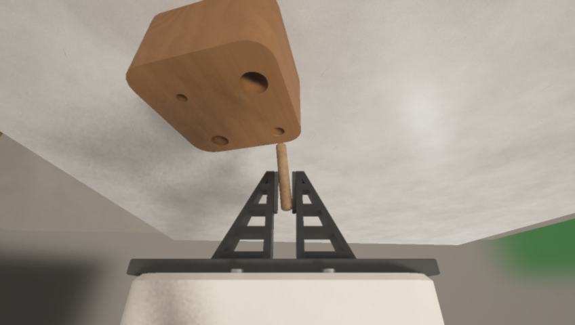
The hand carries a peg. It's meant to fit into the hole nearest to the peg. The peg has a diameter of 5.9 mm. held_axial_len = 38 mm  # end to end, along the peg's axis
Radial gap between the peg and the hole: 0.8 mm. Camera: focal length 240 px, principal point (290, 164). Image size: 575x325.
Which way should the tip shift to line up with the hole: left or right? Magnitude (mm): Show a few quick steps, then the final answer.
Tip at (280, 144), hole at (278, 131)
Gap along the axis ≈ 8.6 mm
Pushed straight in, it lands at (281, 132)
Its miss has a component of 3.2 px right
Scale that way ≈ 1.72 px/mm
Offset = 3.2 / 1.72 = 1.9 mm
=> 1.9 mm left
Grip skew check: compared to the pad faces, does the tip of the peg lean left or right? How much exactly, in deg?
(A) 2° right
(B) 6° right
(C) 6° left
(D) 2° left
C
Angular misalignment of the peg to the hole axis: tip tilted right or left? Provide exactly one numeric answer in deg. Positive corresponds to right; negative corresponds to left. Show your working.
Tip at (280, 144)
30 mm back along its center line: (285, 194)
If it were straight, that would be at (279, 194)
The difference has a component of 5.9 px right
At about 1.97 px/mm, that's 5.9 / 1.97 = 3.0 mm
Its rear end leans asin(3.0 / 30) = 6° that way, so its tip points left
=> -6
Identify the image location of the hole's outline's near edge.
(278, 127)
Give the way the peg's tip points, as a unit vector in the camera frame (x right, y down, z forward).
[-0.10, -0.89, 0.45]
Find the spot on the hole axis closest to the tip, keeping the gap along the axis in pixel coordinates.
(277, 144)
